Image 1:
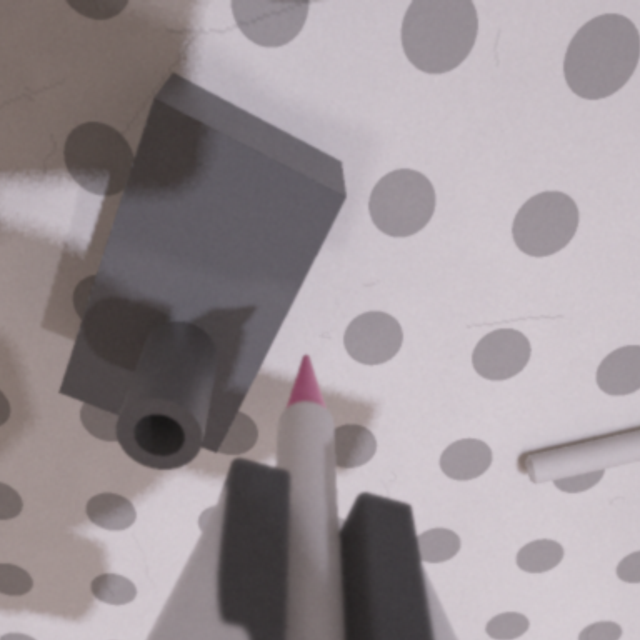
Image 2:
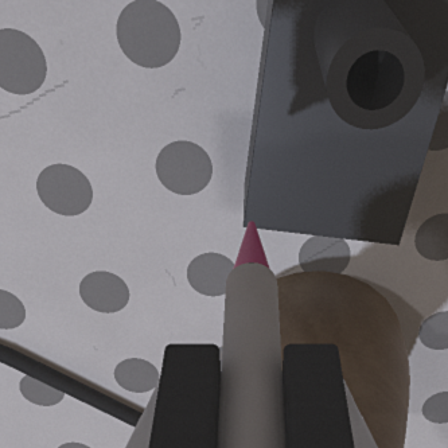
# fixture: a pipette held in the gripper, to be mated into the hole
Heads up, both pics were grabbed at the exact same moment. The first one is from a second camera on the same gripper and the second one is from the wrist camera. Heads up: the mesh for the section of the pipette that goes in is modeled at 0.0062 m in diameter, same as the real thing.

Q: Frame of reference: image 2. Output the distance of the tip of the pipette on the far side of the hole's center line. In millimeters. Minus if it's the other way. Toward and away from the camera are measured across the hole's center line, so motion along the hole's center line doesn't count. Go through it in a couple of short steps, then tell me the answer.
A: Image 2: tip at (251, 224), hole at (375, 80)
Image 1: tip at (306, 358), hole at (159, 435)
Let g be the gap along the axis, d the offset away from image 2's camera, and s the offset to the right in image 2
s ≈ -22.0 mm
In image 2 it looks 9.8 mm out along the axis: 0.32 g + 0.9 d + 0.31 s = 9.8
In image 1 it looks -16.9 mm out along the axis: 0.58 g - 0.79 d + 0.17 s = -16.9
Solving: g = 1.7 mm, d = 17.9 mm
So: 17.9

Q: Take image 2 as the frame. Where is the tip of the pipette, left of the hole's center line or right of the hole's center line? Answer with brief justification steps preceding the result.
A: Tip at (251, 224), hole at (375, 80)
Gap along the axis ≈ 1.8 mm
Pushed straight in, it lands at (251, 219)
Its miss has a component of 143.7 px left
Scale that way ≈ 6.54 px/mm
Offset = 143.7 / 6.54 = 22.0 mm
So: left
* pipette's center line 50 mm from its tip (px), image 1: (305, 607)
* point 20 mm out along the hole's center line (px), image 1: (138, 514)
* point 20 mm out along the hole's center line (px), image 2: (398, 130)
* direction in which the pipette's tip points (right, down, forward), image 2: [0.00, -0.63, 0.78]
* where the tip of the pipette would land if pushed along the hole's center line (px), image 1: (306, 352)
